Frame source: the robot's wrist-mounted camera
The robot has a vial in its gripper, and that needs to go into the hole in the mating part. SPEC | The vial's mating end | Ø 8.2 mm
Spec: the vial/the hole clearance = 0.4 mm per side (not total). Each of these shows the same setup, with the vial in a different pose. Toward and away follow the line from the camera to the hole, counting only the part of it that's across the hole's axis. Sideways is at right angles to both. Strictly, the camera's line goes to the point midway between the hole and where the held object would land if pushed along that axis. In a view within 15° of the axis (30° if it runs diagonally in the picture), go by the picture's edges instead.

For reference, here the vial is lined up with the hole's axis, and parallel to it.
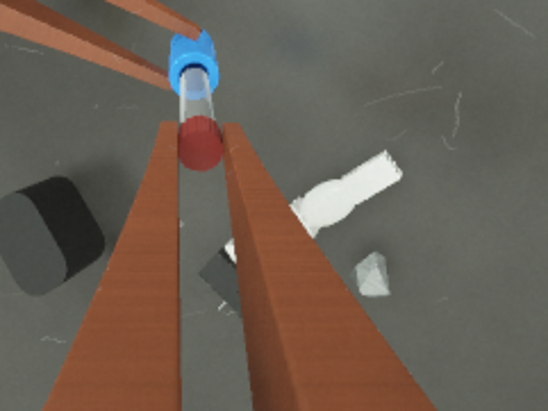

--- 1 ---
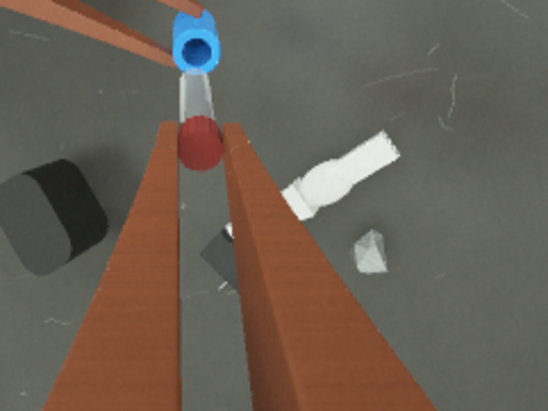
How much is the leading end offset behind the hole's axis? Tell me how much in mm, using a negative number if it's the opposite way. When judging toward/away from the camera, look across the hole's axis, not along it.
4.8
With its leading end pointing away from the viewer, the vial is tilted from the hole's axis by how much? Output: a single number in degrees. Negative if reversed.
0
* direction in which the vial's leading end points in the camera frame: [-0.01, -0.38, 0.93]
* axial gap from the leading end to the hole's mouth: 10.9 mm

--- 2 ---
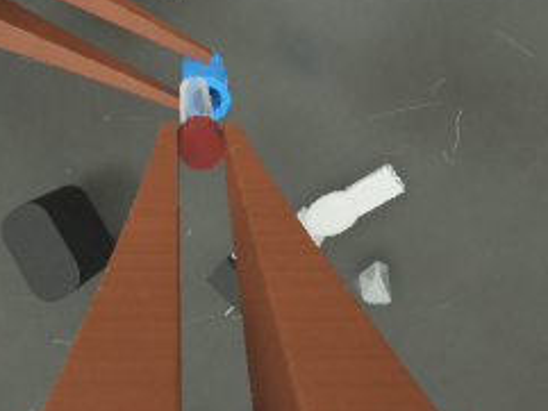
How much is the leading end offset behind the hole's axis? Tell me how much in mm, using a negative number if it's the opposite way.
-7.6
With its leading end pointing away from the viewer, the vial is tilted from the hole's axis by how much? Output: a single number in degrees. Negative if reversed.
4
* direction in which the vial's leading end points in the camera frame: [-0.02, -0.31, 0.95]
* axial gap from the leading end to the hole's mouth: 8.2 mm

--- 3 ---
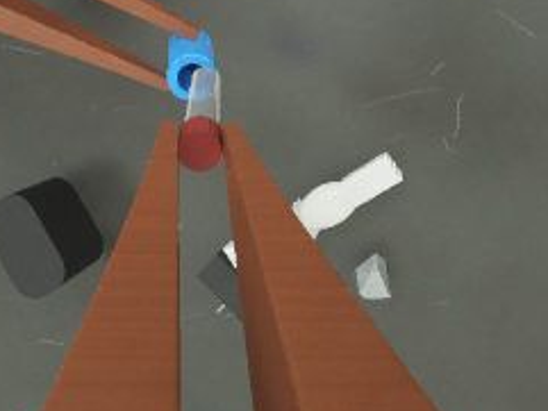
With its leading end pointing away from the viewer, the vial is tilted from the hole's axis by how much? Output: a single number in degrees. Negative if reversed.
0
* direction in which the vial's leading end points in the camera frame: [0.06, -0.39, 0.92]
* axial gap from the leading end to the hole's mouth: 0.4 mm

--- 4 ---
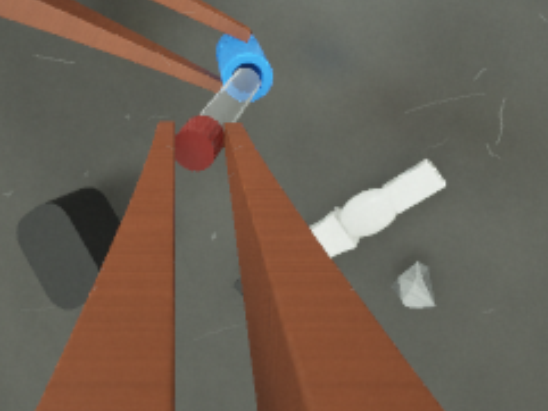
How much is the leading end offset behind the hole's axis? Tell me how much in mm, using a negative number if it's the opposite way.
-0.1
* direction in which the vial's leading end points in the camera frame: [0.34, -0.37, 0.86]
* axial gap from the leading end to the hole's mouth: 2.0 mm

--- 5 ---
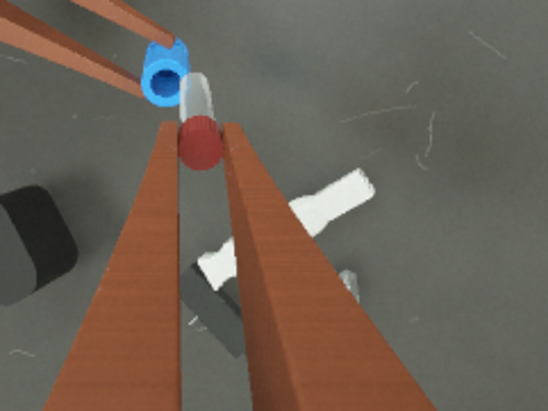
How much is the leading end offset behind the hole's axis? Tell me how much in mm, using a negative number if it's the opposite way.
-0.4
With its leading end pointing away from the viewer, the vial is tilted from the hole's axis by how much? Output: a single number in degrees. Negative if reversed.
0
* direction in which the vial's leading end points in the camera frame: [-0.01, -0.34, 0.94]
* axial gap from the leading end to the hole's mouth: 2.6 mm

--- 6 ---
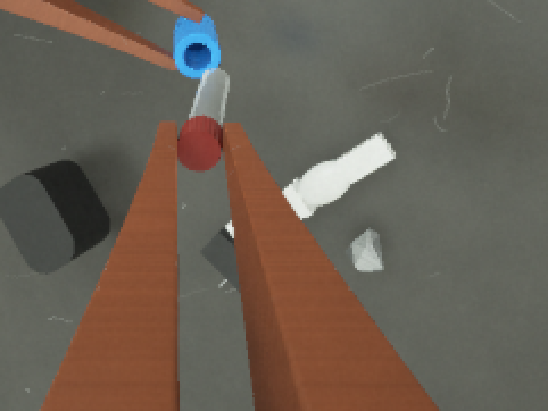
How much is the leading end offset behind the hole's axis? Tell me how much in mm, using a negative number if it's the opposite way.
2.8
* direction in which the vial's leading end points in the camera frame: [0.13, -0.38, 0.92]
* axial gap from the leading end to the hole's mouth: 16.1 mm

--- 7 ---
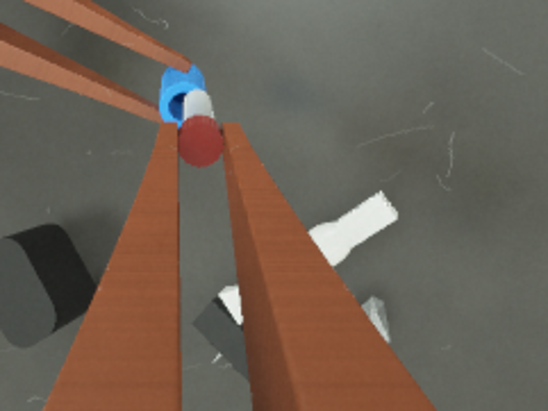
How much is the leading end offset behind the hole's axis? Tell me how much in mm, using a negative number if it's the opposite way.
-1.2
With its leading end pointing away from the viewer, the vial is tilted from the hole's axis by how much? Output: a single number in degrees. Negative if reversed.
4
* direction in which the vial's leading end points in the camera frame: [0.01, -0.21, 0.98]
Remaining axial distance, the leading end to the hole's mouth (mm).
Can't tell exactly at this size: about 0 to 5 mm. A closer look would help.
